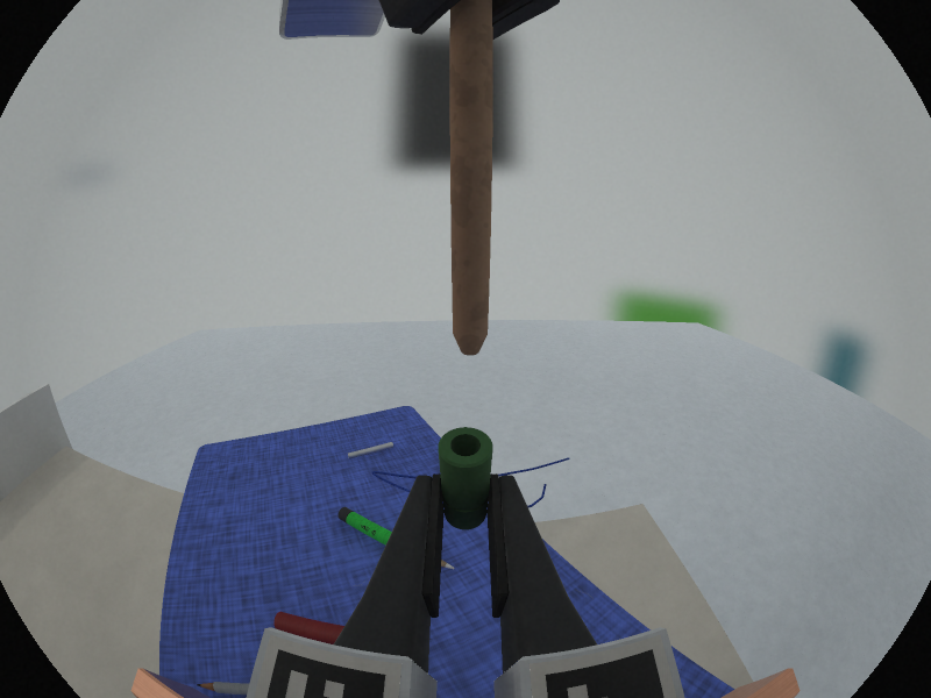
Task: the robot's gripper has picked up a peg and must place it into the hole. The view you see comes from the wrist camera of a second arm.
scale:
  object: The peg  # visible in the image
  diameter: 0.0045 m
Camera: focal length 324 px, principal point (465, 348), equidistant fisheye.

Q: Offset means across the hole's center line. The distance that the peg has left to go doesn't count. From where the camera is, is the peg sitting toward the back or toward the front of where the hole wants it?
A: front
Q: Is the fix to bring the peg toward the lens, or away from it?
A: Away from the lens, 1 mm.
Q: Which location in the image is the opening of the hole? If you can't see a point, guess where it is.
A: (465, 444)
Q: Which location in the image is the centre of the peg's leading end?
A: (470, 350)
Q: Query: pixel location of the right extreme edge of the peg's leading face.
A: (479, 350)
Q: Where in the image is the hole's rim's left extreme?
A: (450, 444)
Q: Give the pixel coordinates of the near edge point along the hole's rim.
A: (465, 456)
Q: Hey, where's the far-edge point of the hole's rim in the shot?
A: (465, 434)
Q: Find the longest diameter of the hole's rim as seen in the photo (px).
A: 30 px
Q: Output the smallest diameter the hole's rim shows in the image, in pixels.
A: 22 px
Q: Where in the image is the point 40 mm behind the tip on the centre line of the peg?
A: (471, 26)
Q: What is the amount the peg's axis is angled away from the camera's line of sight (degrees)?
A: 58°
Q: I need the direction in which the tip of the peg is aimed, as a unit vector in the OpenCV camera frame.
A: [0.00, 0.85, 0.52]
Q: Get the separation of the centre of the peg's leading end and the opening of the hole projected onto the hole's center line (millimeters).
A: 20 mm
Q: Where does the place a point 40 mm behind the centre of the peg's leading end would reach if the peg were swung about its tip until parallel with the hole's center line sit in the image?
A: (471, 26)
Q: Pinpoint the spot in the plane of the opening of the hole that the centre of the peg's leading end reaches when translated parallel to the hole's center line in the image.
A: (469, 449)
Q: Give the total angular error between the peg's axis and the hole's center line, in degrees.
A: 0°
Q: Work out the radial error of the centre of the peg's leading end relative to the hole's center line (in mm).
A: 1 mm
